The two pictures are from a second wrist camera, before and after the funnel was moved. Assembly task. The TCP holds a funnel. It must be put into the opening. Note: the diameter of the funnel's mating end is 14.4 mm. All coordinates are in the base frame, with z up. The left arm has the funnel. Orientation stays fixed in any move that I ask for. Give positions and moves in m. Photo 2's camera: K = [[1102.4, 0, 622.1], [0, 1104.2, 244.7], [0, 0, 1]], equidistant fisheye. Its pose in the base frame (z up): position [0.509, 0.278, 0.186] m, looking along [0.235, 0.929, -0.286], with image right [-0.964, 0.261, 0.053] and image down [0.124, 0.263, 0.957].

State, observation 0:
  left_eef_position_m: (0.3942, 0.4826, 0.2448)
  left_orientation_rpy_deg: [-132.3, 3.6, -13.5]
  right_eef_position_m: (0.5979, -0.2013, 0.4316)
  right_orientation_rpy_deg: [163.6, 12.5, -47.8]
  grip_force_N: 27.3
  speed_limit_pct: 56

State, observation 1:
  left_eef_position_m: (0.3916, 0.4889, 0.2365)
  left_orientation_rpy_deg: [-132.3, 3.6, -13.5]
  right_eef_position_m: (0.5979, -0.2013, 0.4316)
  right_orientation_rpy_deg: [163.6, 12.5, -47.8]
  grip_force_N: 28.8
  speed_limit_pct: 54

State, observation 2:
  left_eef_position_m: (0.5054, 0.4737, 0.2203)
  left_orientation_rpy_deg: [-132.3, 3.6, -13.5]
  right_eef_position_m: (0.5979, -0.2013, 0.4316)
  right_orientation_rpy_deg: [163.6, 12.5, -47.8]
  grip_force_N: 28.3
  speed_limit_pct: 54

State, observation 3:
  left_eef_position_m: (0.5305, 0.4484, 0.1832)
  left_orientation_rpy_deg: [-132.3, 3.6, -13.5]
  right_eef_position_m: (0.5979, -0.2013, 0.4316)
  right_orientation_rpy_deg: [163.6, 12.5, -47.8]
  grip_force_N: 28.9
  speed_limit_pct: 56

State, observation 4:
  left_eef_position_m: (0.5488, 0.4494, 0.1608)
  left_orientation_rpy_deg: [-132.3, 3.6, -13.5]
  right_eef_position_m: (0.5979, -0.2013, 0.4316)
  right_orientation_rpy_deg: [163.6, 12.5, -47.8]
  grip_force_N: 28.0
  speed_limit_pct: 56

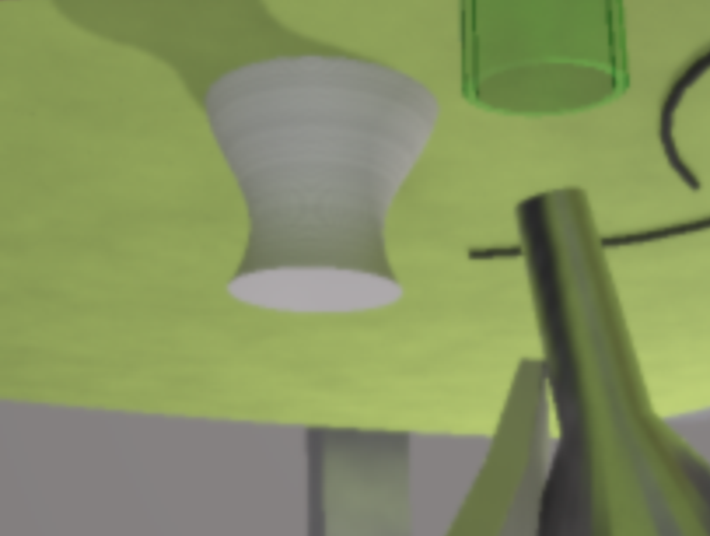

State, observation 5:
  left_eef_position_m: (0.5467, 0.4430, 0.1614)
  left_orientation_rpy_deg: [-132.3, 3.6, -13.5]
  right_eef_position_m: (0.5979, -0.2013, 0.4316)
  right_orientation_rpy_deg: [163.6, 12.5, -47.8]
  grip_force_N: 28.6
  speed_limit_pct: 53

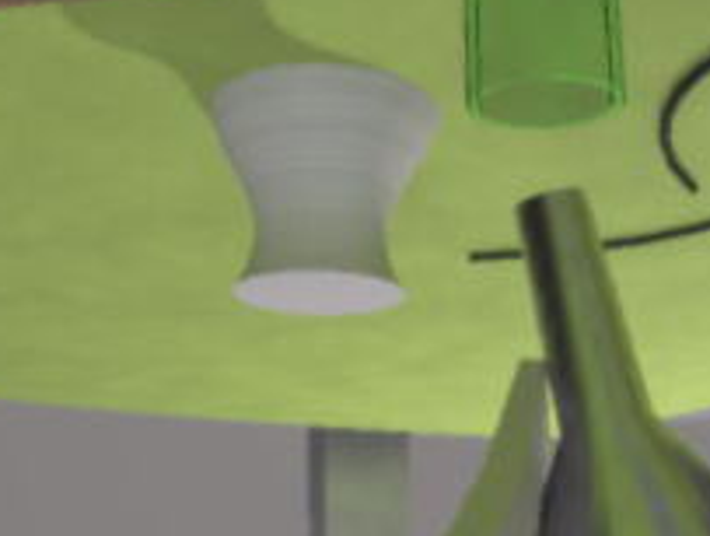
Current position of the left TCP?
(0.5467, 0.4430, 0.1614)
